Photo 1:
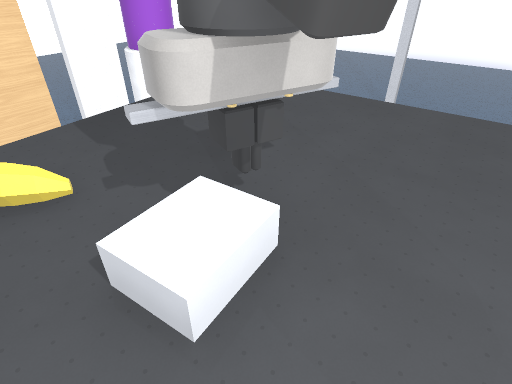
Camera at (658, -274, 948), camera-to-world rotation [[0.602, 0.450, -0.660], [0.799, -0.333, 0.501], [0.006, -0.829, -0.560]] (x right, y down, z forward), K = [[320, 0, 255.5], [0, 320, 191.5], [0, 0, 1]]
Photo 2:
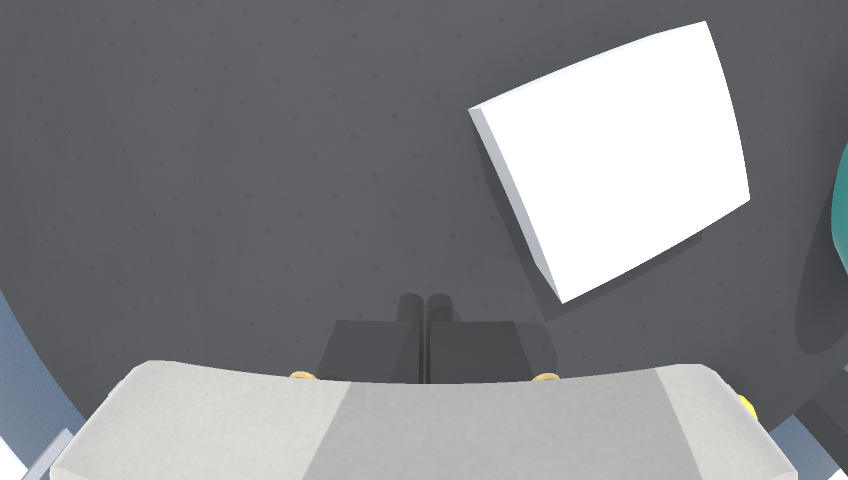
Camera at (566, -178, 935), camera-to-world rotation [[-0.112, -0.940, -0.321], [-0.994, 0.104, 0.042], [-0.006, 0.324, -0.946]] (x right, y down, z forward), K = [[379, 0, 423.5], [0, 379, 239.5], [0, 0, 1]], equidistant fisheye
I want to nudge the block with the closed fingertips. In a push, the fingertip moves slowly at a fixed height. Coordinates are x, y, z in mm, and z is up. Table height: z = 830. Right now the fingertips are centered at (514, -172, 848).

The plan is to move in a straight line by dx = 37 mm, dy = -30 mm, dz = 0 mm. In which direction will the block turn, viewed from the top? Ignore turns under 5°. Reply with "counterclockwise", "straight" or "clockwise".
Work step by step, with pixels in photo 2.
The push goes from (425, 319) to (532, 168).
In photo 2, it goes mostly up.
The center of mass is at (621, 151). Projected to the push's height, it's at (630, 153).
The push's line passes left of the center of mass.
Pushing up, left of the center of mass, turns it clockwise.
Answer: clockwise

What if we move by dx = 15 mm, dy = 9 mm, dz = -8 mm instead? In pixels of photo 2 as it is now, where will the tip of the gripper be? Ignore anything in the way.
(384, 258)

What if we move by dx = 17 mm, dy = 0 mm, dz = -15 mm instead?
(418, 239)
